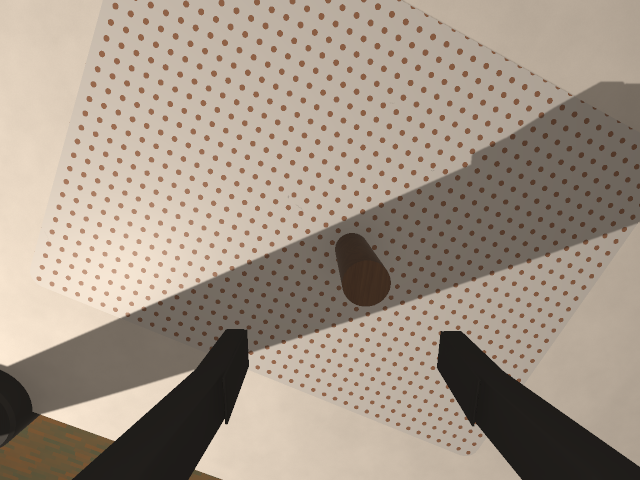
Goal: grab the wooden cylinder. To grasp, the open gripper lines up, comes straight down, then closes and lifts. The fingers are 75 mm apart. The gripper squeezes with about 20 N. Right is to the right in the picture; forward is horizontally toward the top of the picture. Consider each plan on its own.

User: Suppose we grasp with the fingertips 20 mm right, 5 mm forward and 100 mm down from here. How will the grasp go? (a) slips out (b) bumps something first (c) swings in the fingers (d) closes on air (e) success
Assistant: e

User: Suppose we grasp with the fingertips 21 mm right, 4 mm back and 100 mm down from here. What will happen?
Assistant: It's held firmly, and lifts cleanly.

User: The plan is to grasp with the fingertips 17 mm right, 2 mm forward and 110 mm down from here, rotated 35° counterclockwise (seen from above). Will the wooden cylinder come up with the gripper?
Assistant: Yes.
